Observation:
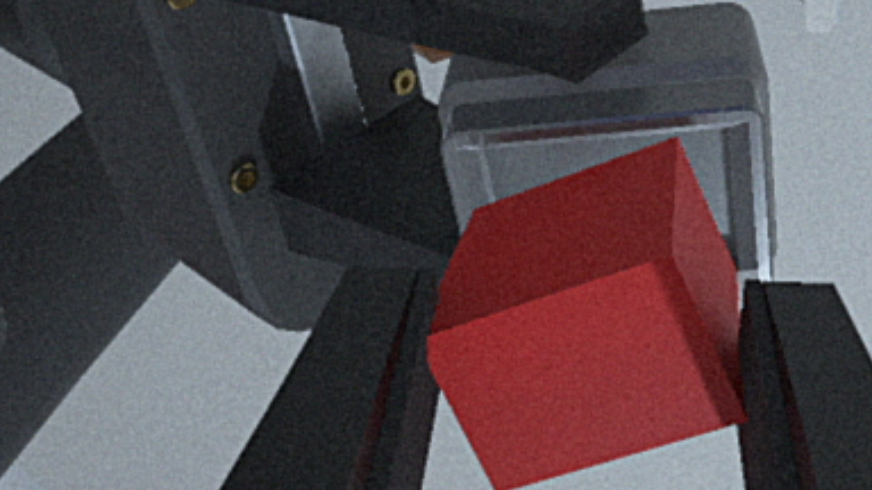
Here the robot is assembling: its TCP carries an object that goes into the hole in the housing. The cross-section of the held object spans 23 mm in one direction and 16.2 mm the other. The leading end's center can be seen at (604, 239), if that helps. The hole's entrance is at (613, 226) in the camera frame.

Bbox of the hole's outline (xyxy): [475, 137, 742, 306]
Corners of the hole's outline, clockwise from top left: (475, 160), (731, 137), (742, 288), (506, 306)
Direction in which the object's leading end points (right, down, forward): [0.11, -0.28, 0.95]
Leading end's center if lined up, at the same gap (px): (613, 280)
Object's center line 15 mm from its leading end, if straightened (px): (603, 346)
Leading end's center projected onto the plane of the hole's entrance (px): (605, 186)
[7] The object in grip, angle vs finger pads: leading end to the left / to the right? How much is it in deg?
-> 5 degrees right
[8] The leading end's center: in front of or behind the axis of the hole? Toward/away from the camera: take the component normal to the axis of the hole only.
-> In front
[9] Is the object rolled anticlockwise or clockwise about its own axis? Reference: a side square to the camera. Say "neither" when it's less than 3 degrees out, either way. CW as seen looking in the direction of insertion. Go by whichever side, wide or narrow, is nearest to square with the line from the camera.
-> Anticlockwise
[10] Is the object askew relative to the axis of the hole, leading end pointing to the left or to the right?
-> Right
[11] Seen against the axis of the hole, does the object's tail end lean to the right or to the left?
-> Left
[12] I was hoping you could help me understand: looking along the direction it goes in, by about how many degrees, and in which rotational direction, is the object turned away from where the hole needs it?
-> 17° counterclockwise
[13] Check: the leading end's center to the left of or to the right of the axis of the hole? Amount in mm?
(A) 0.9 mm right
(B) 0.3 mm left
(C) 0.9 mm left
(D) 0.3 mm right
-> C
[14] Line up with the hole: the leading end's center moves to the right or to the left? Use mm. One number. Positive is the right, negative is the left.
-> 0.9
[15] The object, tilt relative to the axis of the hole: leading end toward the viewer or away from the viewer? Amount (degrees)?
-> 12 degrees away
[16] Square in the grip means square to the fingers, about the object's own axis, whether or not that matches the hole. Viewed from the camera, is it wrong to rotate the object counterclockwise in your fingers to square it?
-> Yes
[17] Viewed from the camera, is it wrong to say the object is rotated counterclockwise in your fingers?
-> No
